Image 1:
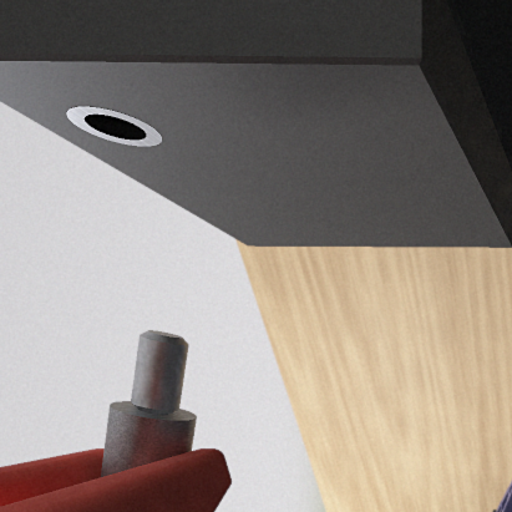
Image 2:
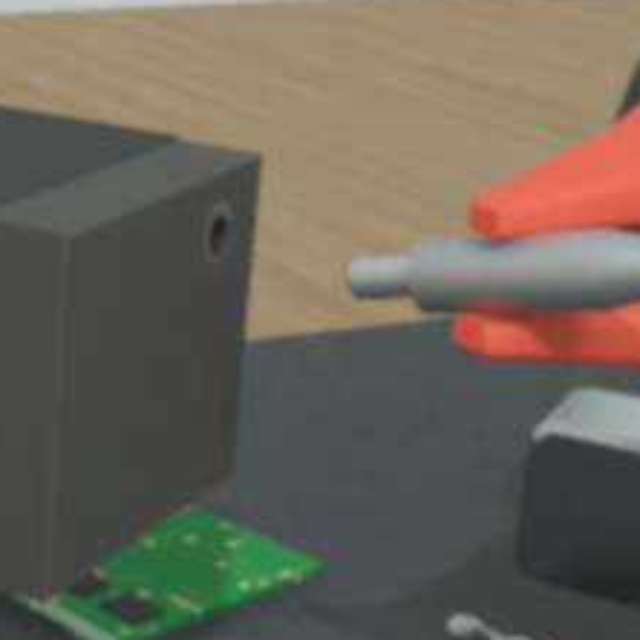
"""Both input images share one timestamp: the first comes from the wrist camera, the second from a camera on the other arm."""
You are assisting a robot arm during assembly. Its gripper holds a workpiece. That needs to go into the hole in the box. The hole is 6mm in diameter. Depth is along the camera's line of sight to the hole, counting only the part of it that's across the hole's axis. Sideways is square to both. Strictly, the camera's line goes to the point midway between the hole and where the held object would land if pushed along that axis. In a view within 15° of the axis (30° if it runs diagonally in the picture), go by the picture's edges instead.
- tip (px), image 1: (165, 334)
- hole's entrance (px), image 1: (116, 127)
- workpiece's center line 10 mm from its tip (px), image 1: (155, 404)
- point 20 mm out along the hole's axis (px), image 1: (119, 288)
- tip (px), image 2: (354, 279)
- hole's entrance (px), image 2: (217, 234)
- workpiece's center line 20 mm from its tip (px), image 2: (493, 274)
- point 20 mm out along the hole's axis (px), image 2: (350, 261)
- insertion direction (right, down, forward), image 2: [-0.79, -0.22, 0.57]
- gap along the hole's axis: 0.024 m
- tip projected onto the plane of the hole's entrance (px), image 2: (191, 245)
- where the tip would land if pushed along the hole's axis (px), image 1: (162, 159)

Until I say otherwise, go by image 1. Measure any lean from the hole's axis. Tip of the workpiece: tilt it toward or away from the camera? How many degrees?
Away, 17°

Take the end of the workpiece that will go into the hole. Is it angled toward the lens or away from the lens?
Toward the lens

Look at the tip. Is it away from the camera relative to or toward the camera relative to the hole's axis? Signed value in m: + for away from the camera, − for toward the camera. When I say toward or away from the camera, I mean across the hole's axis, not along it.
0.007

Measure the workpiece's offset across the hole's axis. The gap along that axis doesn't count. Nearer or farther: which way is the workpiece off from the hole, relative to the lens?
Farther

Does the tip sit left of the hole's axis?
no

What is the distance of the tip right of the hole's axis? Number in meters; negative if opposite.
0.005

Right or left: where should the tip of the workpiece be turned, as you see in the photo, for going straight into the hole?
left

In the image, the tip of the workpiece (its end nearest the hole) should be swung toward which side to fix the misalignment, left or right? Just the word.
left

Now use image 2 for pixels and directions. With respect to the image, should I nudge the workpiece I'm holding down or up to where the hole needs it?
up
